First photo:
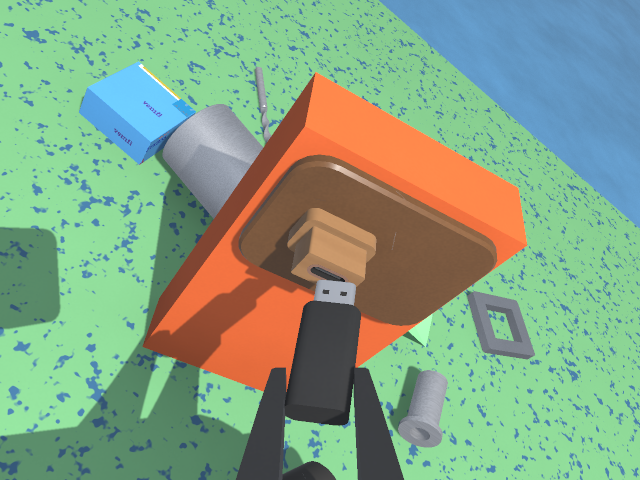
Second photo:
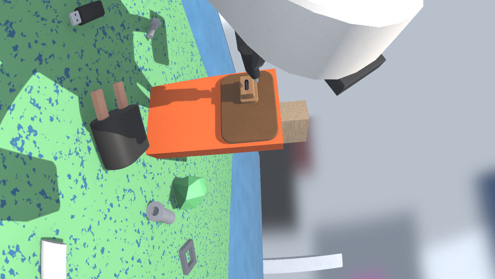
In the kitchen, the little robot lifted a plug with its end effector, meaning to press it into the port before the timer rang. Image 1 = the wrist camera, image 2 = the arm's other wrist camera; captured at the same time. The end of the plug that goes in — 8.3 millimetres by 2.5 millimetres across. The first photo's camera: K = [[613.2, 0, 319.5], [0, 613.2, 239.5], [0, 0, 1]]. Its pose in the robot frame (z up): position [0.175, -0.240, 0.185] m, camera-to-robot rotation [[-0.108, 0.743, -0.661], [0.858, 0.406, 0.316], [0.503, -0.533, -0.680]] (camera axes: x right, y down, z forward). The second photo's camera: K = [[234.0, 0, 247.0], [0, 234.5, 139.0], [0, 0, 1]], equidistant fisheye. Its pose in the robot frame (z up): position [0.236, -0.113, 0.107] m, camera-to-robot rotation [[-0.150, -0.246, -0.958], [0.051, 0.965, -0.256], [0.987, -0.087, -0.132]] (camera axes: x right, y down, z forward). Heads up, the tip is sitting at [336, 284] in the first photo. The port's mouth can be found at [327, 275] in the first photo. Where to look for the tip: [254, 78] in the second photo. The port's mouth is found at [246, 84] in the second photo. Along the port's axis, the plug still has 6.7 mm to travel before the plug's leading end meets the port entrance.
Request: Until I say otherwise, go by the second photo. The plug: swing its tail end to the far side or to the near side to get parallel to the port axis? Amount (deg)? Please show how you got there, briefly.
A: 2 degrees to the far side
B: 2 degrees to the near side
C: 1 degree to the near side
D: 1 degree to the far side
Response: If it were straight, the plug would be seen about 30° from end-on
It's seen about 32° from end-on
Its tail end leans 32 - 30 = 2° to the far side, so its tip points to the near side
Final answer: B
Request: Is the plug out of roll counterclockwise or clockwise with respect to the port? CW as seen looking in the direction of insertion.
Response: Counterclockwise
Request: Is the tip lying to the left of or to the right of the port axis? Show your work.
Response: Tip at [254, 78], port at [246, 84]
Gap along the axis ≈ 6.7 mm
Pushed straight in, it lands at [255, 82]
Its miss has a component of 9.0 px right
Scale that way ≈ 1.42 px/mm
Offset = 9.0 / 1.42 = 6.3 mm
Final answer: Right
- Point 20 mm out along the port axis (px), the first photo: [318, 352]
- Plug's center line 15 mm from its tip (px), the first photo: [327, 344]
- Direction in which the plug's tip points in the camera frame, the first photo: [0.14, -0.73, 0.67]
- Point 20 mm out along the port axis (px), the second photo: [241, 70]
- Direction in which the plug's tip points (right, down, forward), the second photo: [0.15, 0.28, 0.95]
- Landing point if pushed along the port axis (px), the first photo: [339, 259]
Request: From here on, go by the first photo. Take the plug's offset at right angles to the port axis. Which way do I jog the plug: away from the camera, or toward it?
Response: away
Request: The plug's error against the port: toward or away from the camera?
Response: Toward
